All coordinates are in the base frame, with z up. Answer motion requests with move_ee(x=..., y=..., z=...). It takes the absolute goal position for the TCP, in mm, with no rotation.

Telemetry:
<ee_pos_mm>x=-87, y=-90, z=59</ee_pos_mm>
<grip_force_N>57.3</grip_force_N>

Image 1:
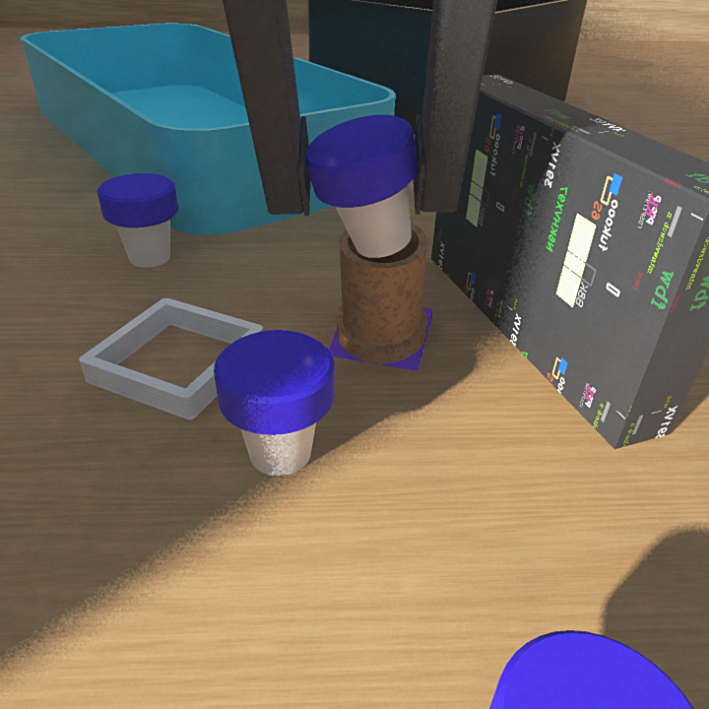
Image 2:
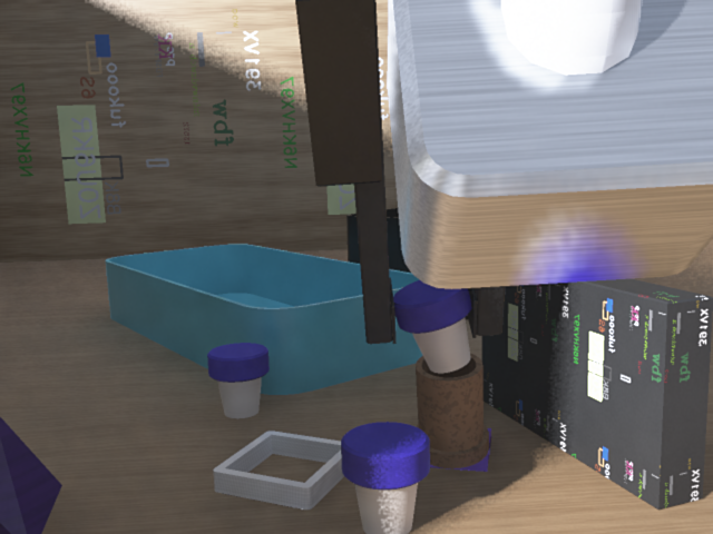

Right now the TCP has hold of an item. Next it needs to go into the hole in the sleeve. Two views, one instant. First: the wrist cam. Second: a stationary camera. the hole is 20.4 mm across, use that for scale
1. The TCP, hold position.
move_ee(x=-87, y=-90, z=59)
